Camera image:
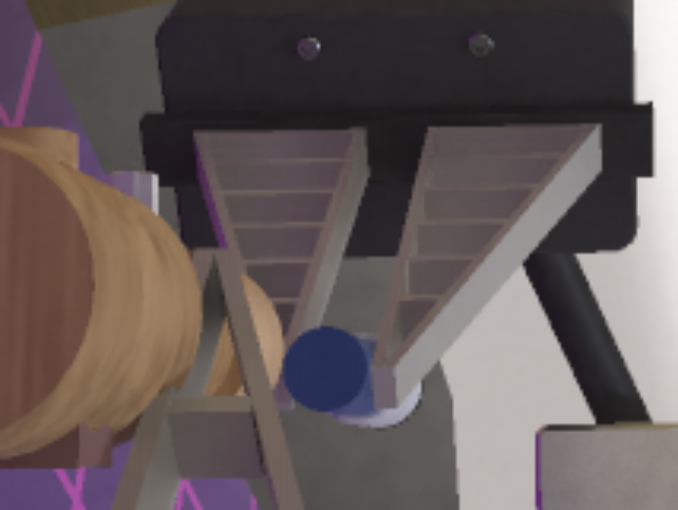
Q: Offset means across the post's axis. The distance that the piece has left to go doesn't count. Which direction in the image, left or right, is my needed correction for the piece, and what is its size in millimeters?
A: Right, 2.8 mm
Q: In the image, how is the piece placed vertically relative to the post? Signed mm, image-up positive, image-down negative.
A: -1.4 mm
